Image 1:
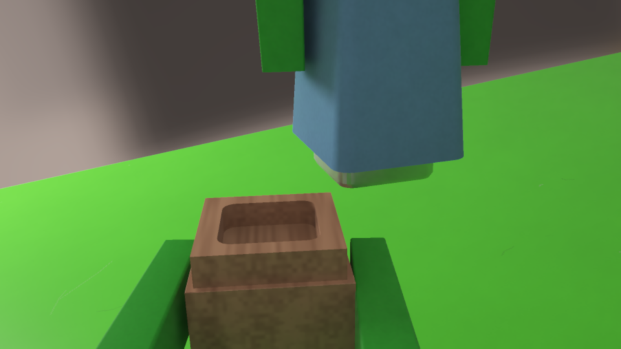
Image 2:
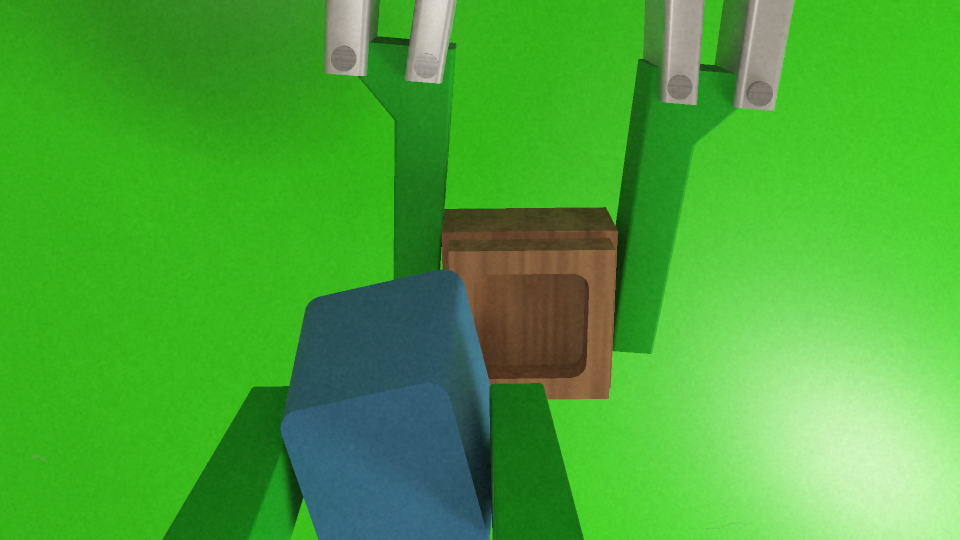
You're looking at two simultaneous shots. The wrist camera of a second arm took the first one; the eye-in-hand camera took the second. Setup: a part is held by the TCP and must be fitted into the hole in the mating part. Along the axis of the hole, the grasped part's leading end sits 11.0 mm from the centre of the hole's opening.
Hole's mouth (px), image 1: (268, 220)
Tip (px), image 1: (371, 168)
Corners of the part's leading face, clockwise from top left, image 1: (313, 160), (393, 150), (434, 177), (343, 189)
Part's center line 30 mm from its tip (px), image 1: (372, 30)
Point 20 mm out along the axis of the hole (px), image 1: (264, 134)
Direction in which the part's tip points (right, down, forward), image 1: [0.02, 0.94, 0.33]
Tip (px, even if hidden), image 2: (407, 358)
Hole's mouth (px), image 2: (531, 327)
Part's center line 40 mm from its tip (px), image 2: (388, 481)
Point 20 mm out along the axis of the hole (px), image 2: (538, 373)
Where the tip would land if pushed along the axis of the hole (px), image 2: (411, 334)
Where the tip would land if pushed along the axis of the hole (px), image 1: (370, 213)
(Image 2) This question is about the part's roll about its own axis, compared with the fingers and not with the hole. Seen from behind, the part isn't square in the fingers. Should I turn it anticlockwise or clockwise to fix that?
clockwise
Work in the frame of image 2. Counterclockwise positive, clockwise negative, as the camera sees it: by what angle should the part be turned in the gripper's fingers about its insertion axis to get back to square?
-13°
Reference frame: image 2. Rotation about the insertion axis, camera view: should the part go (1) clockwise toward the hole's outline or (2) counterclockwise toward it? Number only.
1
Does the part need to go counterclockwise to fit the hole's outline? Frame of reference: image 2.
No
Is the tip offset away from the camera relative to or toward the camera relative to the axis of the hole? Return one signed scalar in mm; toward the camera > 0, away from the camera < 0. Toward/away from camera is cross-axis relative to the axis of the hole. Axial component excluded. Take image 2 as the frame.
-1.4
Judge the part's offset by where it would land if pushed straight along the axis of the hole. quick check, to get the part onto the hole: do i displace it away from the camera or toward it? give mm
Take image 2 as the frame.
toward the camera, 1.4 mm
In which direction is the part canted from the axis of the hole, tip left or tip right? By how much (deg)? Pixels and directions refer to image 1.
0°
